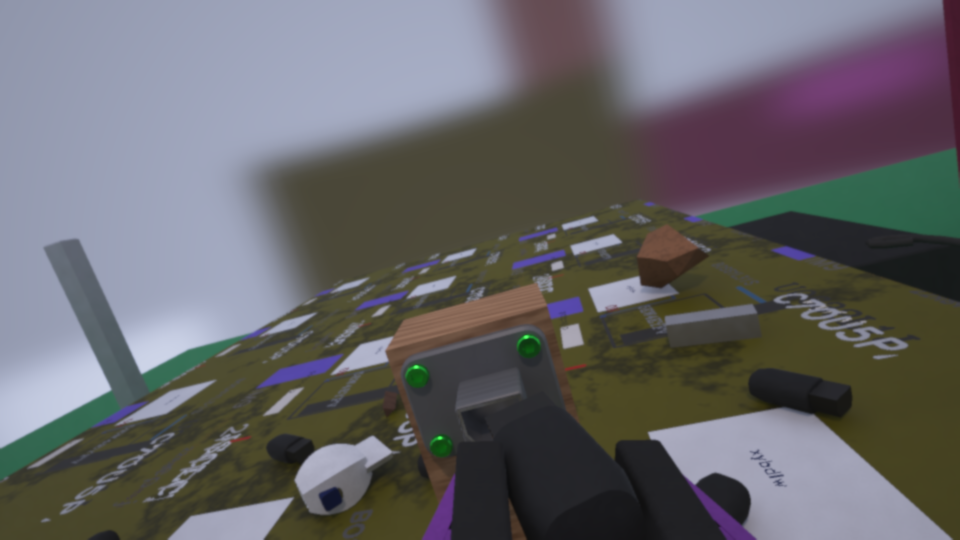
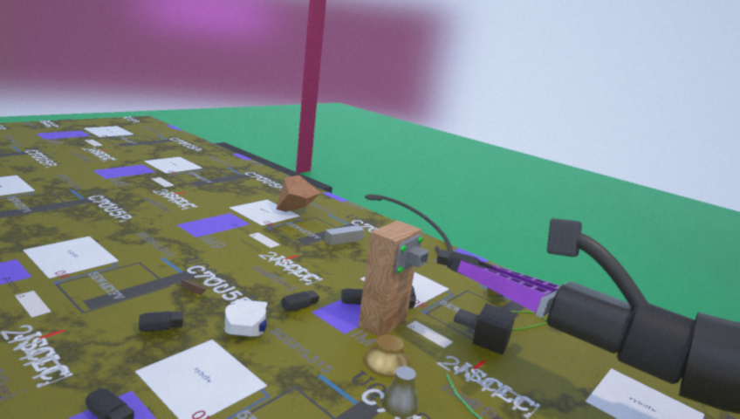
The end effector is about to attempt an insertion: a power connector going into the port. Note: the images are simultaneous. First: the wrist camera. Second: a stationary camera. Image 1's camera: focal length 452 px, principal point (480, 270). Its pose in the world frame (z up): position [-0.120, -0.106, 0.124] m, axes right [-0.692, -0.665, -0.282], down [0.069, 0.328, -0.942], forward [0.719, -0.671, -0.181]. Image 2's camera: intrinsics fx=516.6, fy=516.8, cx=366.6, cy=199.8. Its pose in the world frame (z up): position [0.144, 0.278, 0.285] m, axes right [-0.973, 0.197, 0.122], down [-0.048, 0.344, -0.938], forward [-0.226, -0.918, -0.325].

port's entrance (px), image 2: (423, 259)
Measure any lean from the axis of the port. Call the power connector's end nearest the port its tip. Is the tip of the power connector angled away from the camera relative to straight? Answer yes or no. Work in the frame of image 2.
no
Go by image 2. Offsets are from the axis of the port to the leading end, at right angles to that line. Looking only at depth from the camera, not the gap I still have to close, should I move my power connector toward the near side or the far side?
Toward the near side.
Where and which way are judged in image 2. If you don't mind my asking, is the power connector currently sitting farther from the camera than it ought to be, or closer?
farther
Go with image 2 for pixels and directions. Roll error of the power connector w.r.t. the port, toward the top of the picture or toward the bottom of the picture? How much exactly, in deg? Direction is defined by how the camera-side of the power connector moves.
4° down
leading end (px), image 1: (521, 422)
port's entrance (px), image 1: (494, 423)
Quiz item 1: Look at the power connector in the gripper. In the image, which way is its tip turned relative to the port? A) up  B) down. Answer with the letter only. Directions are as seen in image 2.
B
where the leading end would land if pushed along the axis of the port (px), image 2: (428, 252)
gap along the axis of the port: 12.1 mm
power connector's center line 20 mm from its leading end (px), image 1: (550, 467)
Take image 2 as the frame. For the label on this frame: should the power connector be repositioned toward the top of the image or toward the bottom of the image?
Bottom
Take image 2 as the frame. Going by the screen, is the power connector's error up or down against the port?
The error is up on the screen.
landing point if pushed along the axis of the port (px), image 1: (517, 398)
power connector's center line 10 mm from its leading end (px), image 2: (448, 259)
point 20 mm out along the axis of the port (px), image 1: (496, 471)
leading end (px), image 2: (438, 256)
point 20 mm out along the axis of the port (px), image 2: (441, 266)
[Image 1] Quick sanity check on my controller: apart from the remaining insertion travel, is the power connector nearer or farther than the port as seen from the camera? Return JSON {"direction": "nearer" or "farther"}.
{"direction": "nearer"}
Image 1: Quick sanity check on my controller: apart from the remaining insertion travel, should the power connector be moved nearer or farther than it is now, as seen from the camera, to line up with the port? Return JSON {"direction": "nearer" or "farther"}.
{"direction": "farther"}
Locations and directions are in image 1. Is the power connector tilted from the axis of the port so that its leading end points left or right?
left
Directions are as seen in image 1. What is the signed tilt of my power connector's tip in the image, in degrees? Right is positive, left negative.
-12°
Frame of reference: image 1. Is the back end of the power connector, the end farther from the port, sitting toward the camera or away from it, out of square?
Toward the camera
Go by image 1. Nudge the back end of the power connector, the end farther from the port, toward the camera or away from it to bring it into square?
Away from it
